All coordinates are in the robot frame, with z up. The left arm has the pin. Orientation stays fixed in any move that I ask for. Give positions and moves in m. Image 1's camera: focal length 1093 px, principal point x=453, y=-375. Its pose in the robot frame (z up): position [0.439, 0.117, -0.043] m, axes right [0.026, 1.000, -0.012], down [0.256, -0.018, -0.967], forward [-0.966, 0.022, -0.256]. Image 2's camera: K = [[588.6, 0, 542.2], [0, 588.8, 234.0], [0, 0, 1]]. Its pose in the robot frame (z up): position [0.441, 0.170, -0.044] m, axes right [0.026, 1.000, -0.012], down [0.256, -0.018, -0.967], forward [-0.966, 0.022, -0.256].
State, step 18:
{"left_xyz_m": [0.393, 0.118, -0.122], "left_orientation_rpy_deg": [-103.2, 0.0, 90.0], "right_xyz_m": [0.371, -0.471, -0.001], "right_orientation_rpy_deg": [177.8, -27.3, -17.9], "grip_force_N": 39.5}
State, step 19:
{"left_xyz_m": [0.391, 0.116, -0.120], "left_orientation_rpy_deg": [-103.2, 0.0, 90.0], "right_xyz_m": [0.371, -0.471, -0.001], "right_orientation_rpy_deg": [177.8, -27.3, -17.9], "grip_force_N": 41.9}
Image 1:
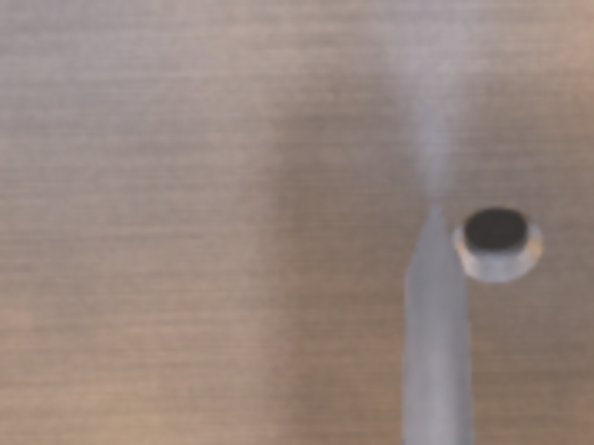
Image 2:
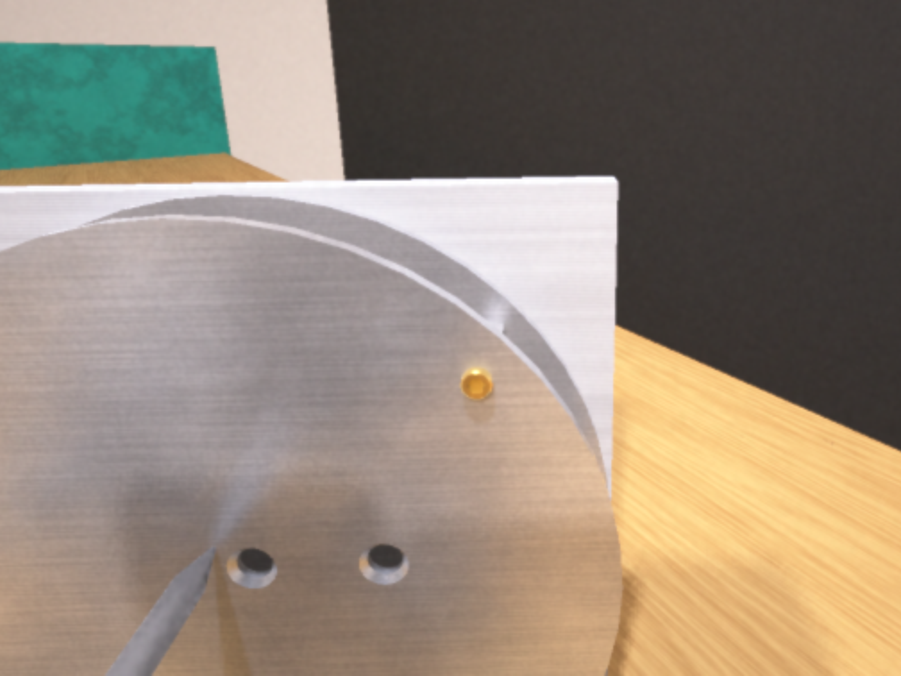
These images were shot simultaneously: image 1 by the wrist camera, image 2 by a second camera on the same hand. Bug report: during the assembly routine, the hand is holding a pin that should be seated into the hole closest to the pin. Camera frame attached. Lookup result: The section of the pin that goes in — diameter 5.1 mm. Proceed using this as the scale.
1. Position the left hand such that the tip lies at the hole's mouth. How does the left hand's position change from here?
[0.000, 0.006, -0.005]

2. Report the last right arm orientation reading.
[177.8, -27.3, -17.9]

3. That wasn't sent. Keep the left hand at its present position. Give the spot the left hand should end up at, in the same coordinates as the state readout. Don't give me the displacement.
[0.391, 0.116, -0.120]
